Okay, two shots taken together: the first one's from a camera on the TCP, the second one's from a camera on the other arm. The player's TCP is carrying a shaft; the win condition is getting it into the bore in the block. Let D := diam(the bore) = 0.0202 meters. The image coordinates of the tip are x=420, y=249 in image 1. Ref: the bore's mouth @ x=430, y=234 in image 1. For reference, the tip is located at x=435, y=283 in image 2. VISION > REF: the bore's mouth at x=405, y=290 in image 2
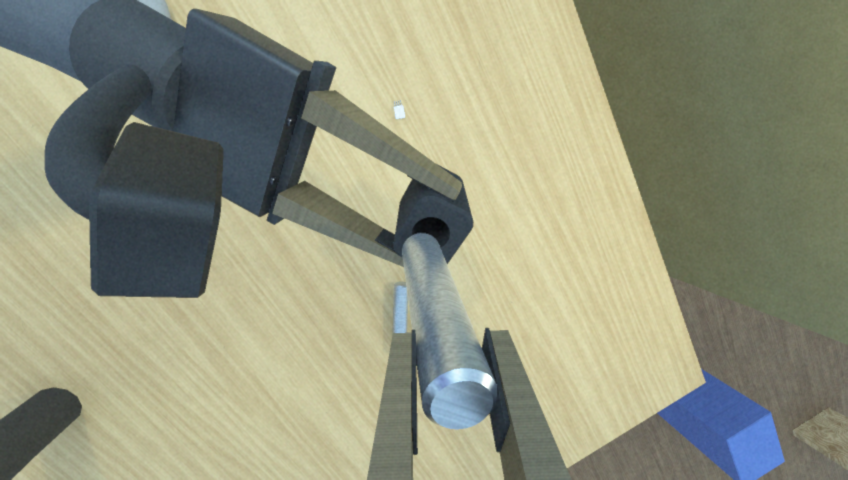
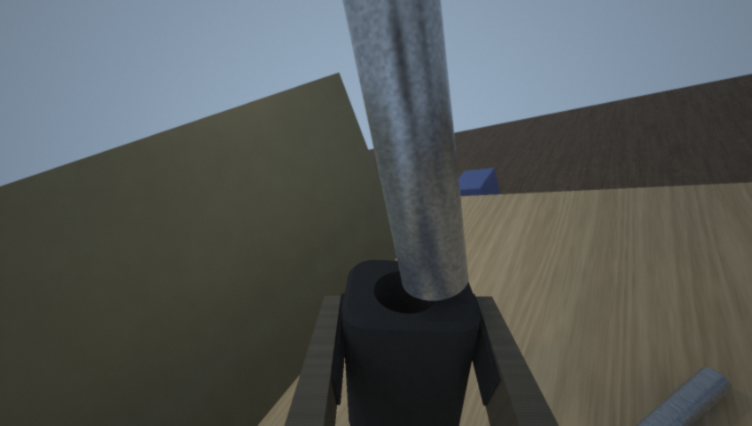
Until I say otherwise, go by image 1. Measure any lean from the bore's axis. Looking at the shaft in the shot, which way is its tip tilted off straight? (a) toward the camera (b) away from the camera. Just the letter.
b
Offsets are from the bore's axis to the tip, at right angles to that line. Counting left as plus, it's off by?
5.4 mm
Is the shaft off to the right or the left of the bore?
It's off to the left.
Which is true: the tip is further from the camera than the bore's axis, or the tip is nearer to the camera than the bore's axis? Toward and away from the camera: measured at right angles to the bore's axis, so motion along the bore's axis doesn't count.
further
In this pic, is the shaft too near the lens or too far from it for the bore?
Too far
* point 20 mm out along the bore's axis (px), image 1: x=431, y=255
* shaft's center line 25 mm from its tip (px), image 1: x=426, y=270
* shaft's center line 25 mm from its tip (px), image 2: x=423, y=209
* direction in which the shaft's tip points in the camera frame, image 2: [0.20, 0.90, 0.40]
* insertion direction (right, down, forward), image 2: [0.00, 0.90, 0.43]
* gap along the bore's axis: 4.2 mm
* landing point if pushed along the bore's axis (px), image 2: x=434, y=293
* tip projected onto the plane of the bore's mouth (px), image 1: x=420, y=245
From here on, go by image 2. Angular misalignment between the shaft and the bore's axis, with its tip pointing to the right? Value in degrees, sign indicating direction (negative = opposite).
12
